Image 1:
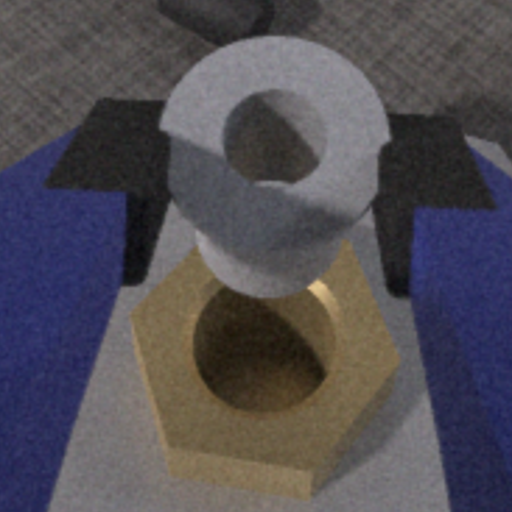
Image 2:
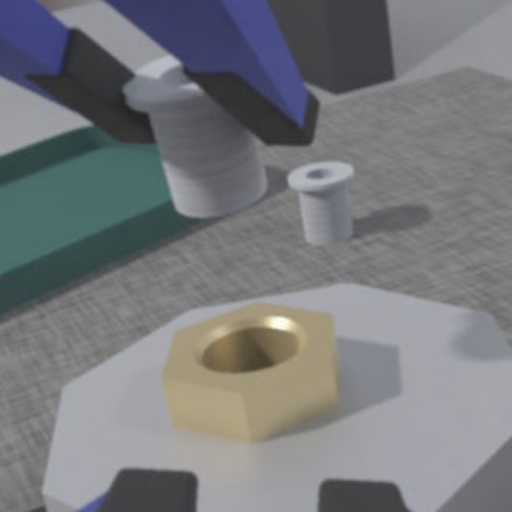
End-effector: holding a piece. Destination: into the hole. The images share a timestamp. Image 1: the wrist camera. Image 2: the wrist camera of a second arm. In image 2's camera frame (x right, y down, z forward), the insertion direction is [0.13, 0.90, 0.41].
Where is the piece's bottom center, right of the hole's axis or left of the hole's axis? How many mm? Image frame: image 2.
0.3 mm left
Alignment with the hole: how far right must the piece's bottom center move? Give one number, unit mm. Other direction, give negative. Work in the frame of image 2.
0.3
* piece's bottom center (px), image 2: (221, 193)
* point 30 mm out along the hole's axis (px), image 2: (224, 204)
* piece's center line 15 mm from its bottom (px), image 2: (201, 121)
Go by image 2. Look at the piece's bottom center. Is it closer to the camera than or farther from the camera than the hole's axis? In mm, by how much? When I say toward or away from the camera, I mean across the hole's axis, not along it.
0.1 mm closer
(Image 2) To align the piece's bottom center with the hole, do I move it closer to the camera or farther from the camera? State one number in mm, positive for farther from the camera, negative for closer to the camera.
0.1
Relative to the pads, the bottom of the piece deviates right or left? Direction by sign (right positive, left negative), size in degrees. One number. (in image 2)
0
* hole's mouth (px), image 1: (264, 336)
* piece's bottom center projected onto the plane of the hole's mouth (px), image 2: (248, 344)
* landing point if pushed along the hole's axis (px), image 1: (262, 338)
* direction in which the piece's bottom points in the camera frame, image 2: [0.18, 0.84, 0.51]
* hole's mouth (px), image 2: (249, 344)
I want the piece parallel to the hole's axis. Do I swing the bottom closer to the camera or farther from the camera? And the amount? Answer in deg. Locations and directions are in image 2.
6° closer
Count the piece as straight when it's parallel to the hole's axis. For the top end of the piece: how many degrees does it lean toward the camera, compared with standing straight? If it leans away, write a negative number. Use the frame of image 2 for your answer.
+6°
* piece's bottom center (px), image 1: (270, 223)
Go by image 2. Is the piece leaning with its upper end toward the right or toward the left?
Its upper end is leaning toward the left.
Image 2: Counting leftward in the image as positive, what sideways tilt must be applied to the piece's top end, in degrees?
-4°
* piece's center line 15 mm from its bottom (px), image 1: (272, 173)
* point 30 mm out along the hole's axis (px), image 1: (271, 231)
